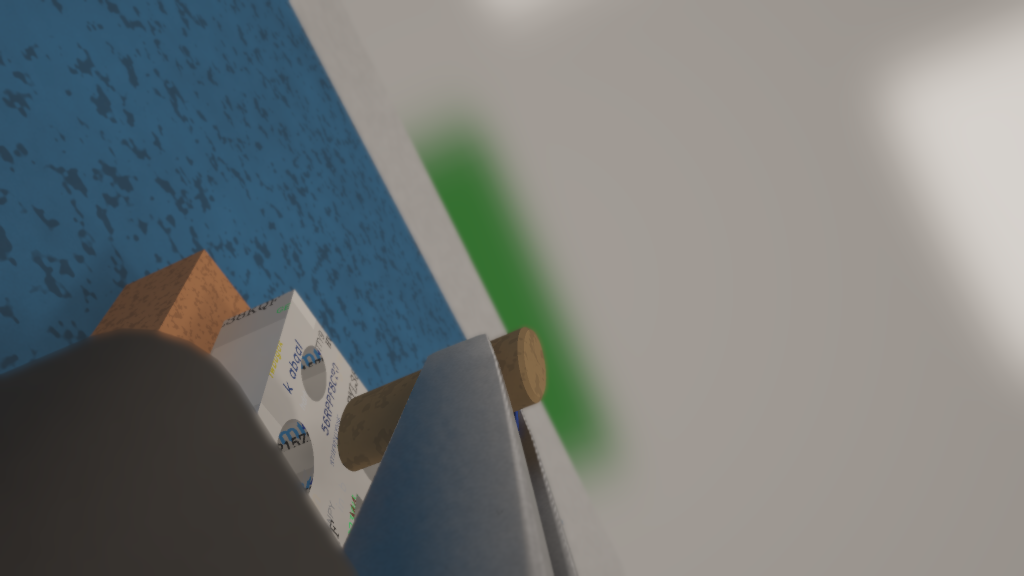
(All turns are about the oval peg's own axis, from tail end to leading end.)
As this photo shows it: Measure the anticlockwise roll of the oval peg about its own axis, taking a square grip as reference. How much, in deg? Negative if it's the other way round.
11
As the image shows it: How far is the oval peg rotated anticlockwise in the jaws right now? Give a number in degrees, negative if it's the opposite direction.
11
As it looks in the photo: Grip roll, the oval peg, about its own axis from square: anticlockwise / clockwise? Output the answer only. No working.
Anticlockwise
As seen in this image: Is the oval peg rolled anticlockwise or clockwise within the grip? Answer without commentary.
Anticlockwise
